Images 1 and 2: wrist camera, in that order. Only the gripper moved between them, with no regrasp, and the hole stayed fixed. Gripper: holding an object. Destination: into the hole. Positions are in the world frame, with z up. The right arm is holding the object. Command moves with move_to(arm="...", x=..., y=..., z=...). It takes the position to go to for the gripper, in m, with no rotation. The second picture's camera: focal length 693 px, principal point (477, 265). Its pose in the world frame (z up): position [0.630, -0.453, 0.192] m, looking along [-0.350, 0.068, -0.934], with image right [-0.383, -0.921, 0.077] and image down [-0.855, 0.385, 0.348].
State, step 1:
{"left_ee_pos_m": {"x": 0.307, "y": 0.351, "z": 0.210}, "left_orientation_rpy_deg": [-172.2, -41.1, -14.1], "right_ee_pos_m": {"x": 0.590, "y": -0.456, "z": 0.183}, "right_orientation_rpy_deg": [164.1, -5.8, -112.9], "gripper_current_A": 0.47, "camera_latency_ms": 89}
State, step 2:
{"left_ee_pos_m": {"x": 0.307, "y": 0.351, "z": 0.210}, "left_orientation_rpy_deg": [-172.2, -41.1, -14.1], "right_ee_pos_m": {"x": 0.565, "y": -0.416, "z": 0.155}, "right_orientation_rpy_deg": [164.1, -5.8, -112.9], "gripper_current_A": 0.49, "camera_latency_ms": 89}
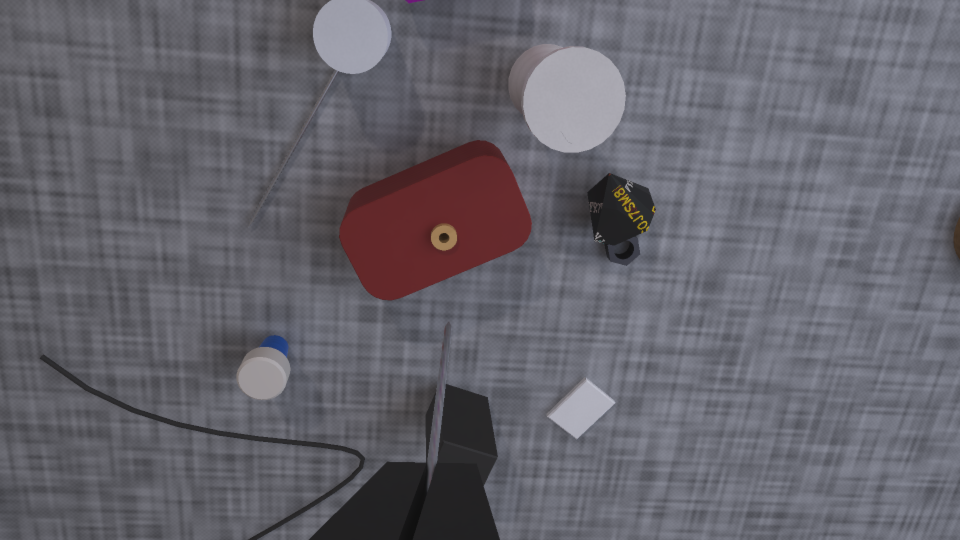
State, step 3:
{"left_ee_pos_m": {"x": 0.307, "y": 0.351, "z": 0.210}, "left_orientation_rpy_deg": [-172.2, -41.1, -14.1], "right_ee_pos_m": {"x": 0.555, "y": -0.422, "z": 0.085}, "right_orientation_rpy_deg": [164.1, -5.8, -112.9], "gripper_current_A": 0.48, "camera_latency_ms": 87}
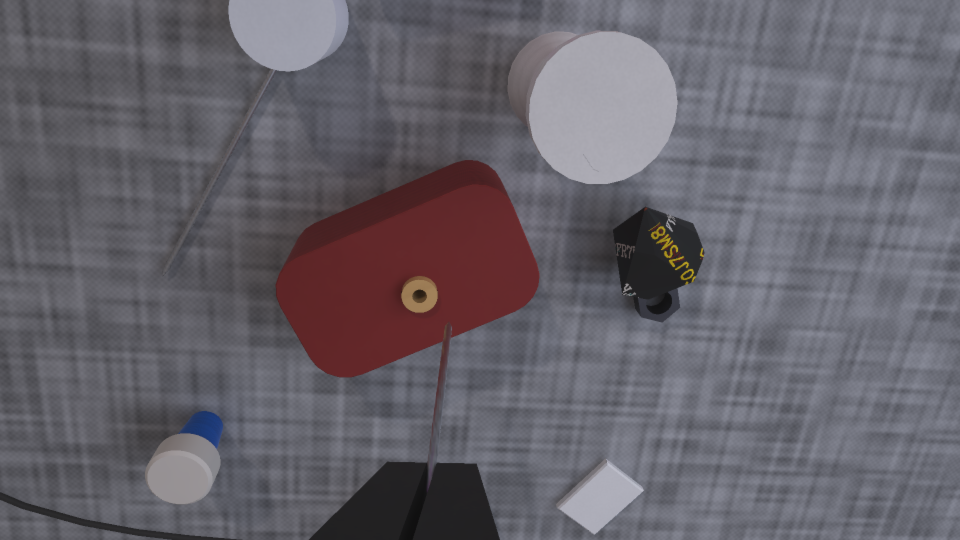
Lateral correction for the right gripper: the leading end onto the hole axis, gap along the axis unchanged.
move_to(arm="right", x=0.558, y=-0.416, z=0.085)
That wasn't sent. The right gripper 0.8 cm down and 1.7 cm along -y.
move_to(arm="right", x=0.555, y=-0.439, z=0.077)
